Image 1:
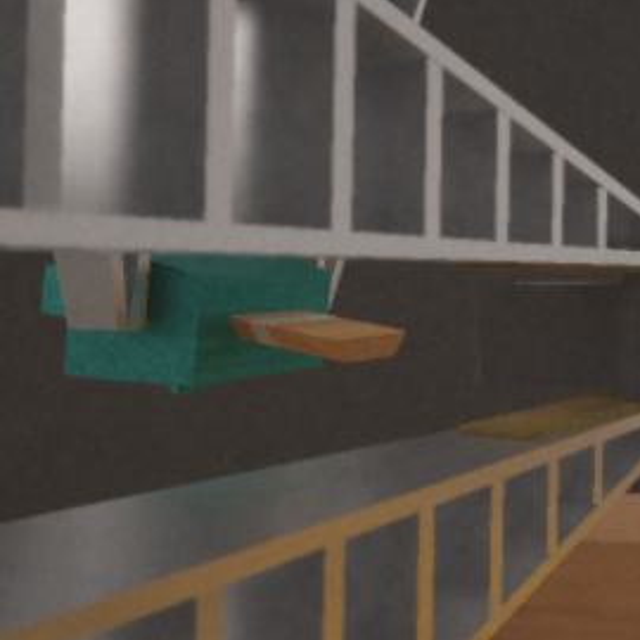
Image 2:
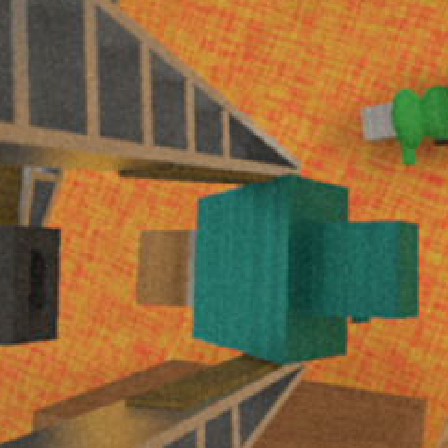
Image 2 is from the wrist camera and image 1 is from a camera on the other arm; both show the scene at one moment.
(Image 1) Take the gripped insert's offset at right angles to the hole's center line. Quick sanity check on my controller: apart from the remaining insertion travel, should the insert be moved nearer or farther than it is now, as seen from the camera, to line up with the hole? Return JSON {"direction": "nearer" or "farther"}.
{"direction": "farther"}
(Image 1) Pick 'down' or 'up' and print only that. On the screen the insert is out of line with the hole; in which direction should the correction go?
up
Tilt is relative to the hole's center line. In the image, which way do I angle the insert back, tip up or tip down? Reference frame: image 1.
Tip up
